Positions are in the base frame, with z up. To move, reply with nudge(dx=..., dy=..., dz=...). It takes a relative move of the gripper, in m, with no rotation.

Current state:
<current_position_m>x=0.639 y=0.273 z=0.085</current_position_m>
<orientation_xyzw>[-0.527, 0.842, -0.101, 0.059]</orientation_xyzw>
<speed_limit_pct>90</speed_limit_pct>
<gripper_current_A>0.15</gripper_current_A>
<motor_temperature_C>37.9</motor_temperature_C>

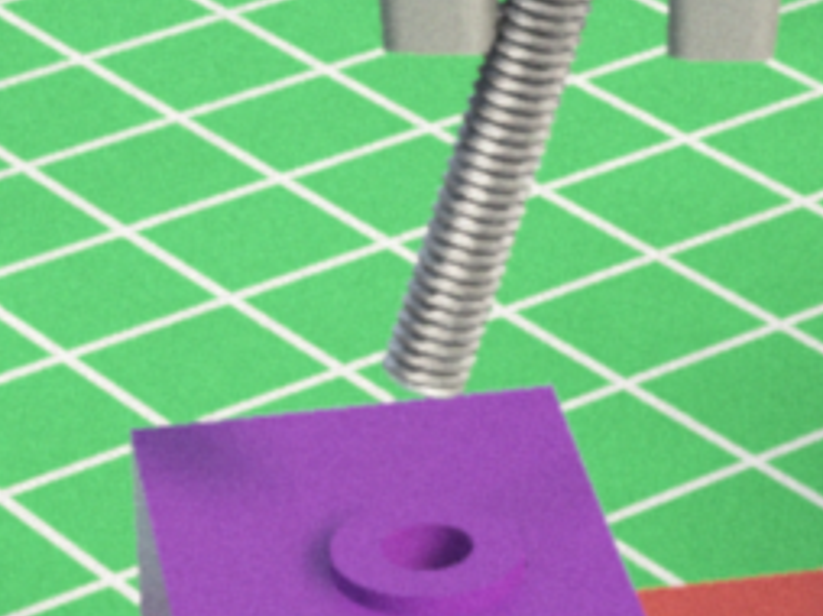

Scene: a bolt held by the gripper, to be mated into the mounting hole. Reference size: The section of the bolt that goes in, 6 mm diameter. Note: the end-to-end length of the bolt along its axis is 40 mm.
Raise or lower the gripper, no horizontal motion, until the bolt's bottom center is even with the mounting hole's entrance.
nudge(dx=0.000, dy=0.000, dz=-0.013)
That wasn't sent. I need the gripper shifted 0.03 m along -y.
nudge(dx=0.000, dy=-0.030, dz=0.000)
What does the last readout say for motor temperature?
37.9 C
